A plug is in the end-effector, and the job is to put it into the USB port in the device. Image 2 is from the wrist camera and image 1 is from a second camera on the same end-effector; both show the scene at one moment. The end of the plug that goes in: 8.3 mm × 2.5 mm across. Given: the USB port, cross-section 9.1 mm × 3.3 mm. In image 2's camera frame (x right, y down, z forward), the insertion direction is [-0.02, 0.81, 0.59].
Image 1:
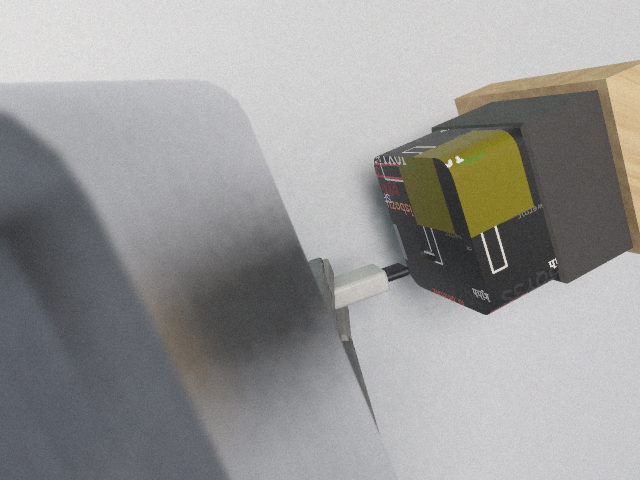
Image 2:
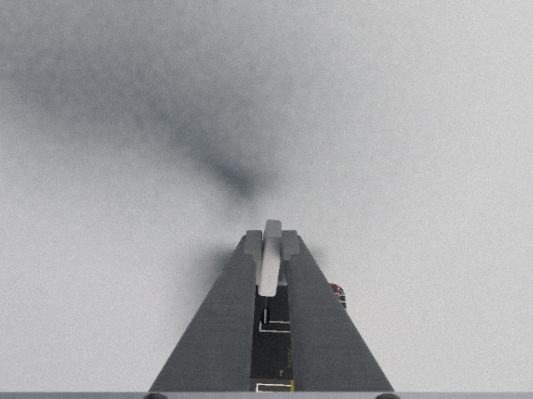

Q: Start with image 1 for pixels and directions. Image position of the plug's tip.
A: (404, 268)

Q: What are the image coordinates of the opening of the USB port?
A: (427, 254)

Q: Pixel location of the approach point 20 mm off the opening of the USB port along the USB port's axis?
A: (367, 284)

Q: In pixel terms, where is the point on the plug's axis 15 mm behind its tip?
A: (355, 285)

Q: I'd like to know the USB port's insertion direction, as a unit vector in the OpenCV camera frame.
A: [0.88, -0.40, 0.27]

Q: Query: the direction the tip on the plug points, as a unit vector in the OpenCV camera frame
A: [0.93, -0.31, 0.18]

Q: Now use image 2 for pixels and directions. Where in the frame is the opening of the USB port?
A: (265, 314)

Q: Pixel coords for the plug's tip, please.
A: (264, 300)

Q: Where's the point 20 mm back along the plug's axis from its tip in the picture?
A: (270, 255)

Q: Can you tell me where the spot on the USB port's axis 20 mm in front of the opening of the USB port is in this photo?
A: (266, 275)

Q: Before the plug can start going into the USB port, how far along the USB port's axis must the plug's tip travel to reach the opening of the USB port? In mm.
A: 8.6 mm

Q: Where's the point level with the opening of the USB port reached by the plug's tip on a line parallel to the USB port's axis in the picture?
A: (264, 316)

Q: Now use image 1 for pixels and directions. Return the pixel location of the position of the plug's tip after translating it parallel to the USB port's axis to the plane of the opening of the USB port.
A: (429, 256)

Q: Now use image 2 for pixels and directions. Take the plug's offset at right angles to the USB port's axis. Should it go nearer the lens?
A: No

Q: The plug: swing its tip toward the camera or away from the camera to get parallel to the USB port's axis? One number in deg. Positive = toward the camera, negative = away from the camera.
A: -6

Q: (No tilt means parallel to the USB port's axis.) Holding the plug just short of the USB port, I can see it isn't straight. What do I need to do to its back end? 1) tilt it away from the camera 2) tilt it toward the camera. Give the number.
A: 2

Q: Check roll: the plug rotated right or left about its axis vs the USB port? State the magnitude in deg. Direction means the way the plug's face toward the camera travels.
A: 2° right

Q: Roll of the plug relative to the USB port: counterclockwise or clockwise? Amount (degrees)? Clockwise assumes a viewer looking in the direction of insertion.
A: 2° counterclockwise

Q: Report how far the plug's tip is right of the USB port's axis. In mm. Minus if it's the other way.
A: -0.3

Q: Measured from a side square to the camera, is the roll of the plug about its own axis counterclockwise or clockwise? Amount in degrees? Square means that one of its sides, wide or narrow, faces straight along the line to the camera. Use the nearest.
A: 5° counterclockwise

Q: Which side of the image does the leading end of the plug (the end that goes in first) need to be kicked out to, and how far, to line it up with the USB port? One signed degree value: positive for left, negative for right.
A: -5°

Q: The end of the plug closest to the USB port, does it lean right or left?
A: It leans left.
